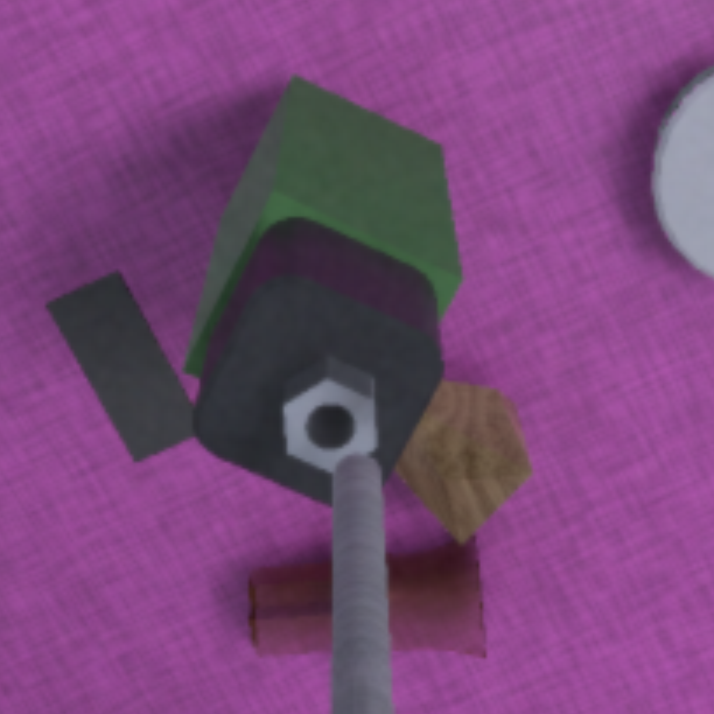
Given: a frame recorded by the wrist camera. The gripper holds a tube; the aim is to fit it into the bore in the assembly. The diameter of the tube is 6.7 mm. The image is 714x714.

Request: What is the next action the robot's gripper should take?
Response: Move the tube 4.0 mm left and 1.4 mm closer to the camera. Then slide it straight in.
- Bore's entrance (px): (330, 426)
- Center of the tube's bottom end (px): (357, 475)
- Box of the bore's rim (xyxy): [305, 403, 355, 449]
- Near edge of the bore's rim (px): (330, 403)
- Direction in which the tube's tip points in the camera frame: [-0.03, -0.26, 0.96]
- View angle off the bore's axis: 26 degrees
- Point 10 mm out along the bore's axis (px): (328, 458)
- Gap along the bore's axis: 12.0 mm
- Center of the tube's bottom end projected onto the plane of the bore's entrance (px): (357, 436)
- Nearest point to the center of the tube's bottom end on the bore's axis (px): (328, 465)
